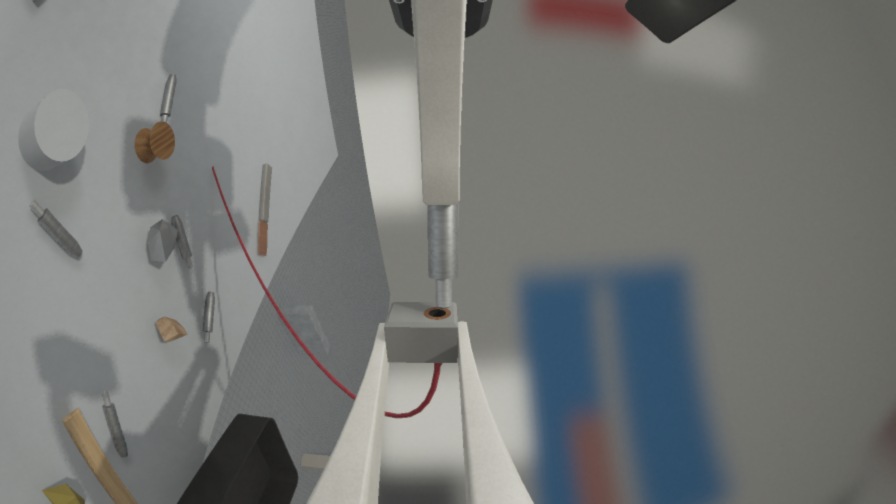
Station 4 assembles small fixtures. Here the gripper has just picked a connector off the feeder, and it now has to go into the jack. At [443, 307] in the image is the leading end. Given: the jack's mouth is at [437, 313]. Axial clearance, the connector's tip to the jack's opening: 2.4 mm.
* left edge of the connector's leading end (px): [438, 307]
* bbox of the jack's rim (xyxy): [428, 309, 446, 317]
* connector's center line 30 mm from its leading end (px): [442, 220]
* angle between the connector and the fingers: 0 degrees
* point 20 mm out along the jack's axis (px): [436, 259]
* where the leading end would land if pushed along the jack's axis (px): [443, 313]
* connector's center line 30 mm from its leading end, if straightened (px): [442, 222]
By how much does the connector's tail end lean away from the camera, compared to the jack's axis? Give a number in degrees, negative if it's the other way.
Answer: 10
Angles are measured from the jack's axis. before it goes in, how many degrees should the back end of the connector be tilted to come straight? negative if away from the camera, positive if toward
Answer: +10°
